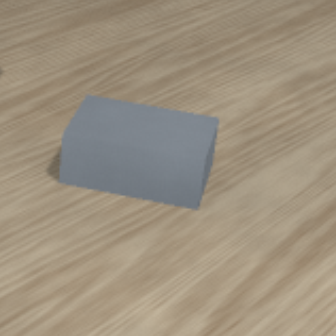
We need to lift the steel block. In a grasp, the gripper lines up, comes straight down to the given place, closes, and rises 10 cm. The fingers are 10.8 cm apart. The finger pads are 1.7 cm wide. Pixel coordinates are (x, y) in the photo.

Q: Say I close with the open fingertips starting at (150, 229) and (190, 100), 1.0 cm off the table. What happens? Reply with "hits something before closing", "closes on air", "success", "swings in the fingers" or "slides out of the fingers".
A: success
